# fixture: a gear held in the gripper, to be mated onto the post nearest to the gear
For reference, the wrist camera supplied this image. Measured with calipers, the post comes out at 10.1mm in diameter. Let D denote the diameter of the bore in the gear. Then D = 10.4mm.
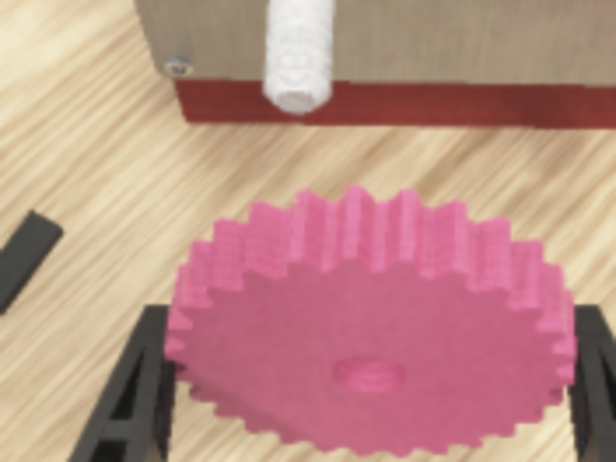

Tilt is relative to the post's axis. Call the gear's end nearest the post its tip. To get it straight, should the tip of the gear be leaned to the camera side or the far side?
Lean it 10° to the camera side.

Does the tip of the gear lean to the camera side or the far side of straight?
It leans to the far side, by 10°.

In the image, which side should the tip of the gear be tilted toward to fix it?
Left

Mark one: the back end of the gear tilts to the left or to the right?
left

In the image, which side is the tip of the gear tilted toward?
Right

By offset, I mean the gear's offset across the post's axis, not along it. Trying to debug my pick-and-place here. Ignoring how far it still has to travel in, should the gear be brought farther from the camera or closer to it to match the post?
Farther

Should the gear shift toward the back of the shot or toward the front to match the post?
Toward the back

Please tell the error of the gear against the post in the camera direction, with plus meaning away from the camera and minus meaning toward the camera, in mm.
-2 mm

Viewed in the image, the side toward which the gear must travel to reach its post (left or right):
Left

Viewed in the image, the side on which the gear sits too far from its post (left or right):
Right
